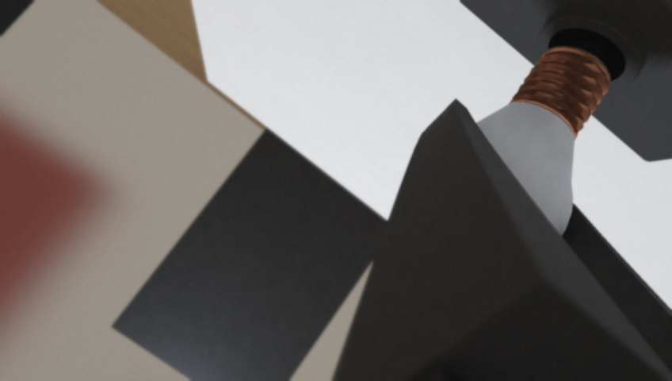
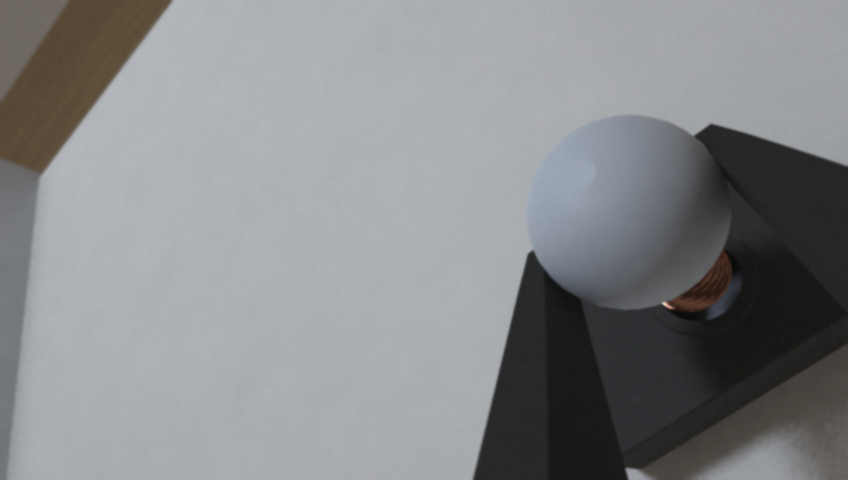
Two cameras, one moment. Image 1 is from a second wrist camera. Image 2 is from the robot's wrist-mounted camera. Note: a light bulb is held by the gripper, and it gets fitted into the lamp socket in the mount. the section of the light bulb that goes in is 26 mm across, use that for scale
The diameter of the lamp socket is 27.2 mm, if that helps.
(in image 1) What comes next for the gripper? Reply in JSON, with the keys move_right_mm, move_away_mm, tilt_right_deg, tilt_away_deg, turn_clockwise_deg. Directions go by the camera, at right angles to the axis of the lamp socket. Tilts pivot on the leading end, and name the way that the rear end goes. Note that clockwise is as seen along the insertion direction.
{"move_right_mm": 0.2, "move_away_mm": -0.4, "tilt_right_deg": 0, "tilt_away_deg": 0, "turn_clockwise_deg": 0}
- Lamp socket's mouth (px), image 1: (585, 56)
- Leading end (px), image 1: (575, 70)
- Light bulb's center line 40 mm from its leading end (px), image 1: (516, 158)
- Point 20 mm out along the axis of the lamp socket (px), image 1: (556, 99)
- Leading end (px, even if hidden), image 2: (690, 274)
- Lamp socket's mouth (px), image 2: (697, 281)
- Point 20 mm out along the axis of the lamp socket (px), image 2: (677, 263)
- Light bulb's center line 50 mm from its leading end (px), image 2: (632, 221)
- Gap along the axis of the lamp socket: 6.3 mm
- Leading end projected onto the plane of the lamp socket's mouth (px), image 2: (696, 279)
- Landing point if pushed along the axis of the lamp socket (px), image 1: (584, 57)
